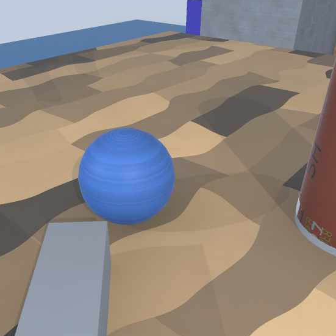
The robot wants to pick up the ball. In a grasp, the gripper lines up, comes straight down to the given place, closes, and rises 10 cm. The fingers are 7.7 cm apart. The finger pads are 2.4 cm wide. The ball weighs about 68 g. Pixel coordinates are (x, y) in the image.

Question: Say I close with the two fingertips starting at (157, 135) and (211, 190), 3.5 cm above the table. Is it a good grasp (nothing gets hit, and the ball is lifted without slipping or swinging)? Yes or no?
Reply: No
